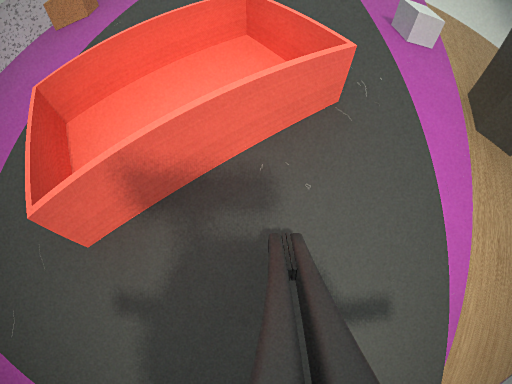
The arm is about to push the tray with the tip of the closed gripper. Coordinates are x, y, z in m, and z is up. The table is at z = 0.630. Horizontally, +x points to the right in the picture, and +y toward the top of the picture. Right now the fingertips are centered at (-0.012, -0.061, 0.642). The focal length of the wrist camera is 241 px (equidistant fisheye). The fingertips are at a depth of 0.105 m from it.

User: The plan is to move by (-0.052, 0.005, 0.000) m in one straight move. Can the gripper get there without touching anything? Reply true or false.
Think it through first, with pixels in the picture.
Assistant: Path of the gripper's tip: (284, 237) to (172, 226)
Height above the table: 0.012 m to 0.012 m
Nothing is in the way.
Answer: true
